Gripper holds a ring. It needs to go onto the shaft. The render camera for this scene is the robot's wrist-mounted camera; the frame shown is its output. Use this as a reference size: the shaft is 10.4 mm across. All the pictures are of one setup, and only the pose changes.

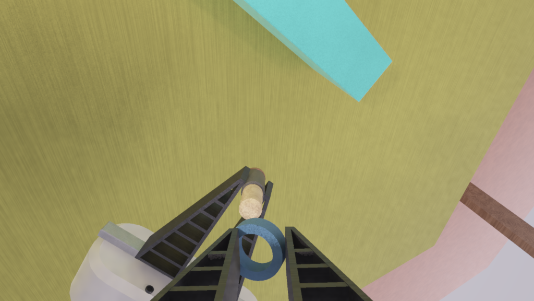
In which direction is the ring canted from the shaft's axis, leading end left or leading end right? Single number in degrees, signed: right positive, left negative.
17.9
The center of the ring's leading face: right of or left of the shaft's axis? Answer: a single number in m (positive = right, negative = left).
0.0050
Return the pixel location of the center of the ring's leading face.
[259, 244]

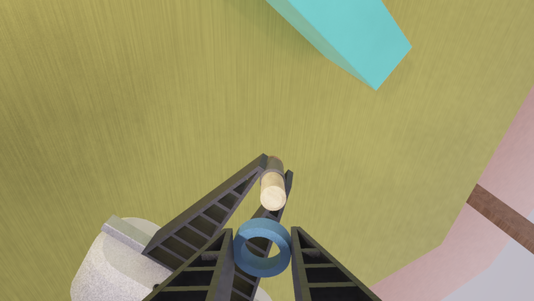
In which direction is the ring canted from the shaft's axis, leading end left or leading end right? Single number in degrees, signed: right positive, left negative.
8.4
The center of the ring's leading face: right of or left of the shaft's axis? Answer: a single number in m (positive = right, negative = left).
-0.0038
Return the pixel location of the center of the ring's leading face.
[263, 242]

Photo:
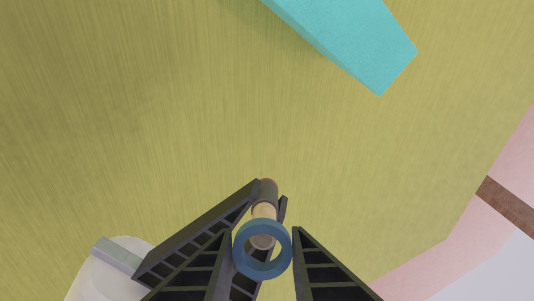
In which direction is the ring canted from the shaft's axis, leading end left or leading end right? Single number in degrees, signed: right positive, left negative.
-0.9
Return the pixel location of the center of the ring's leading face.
[262, 244]
